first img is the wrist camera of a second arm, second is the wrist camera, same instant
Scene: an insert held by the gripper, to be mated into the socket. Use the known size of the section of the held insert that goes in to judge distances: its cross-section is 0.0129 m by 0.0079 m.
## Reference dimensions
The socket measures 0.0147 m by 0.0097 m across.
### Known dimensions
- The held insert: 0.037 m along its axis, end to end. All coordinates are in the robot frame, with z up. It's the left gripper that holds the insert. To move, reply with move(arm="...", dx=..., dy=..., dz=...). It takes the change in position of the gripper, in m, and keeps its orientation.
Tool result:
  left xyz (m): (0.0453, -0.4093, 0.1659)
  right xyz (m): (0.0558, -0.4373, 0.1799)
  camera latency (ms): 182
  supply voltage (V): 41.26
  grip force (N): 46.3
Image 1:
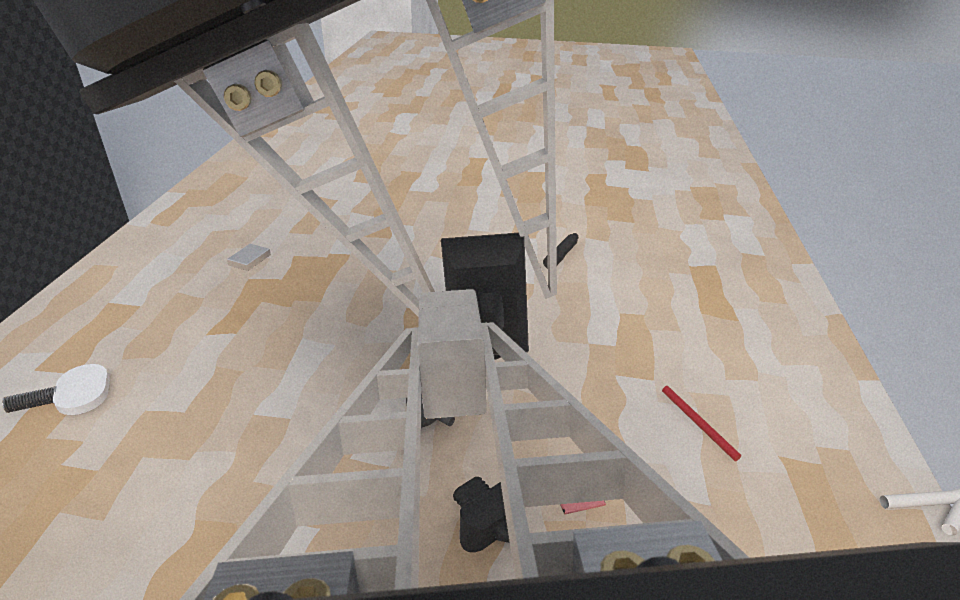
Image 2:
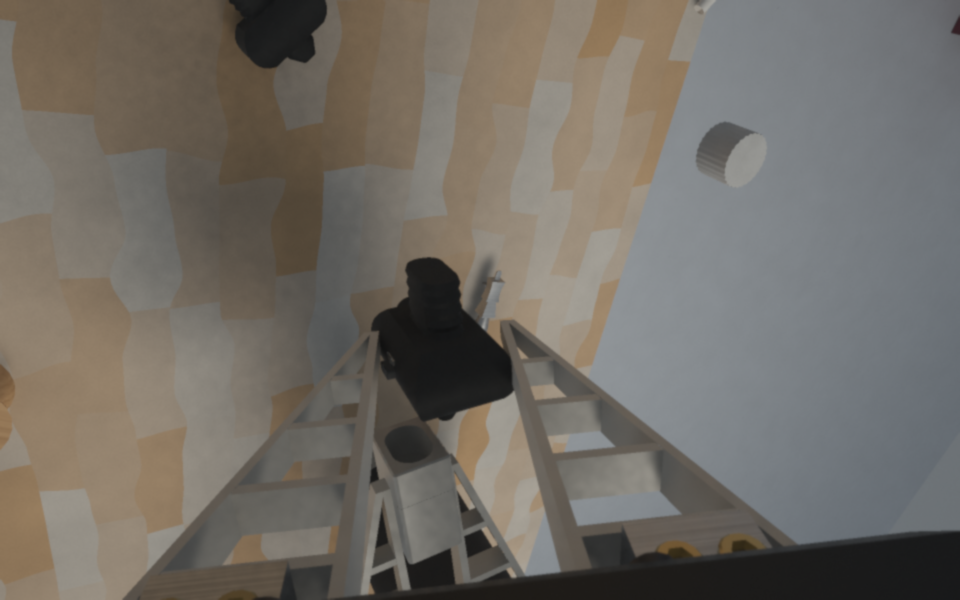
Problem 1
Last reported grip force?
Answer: 46.3 N

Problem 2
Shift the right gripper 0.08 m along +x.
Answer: move(arm="right", dx=0.0800, dy=0.0000, dz=0.0000)
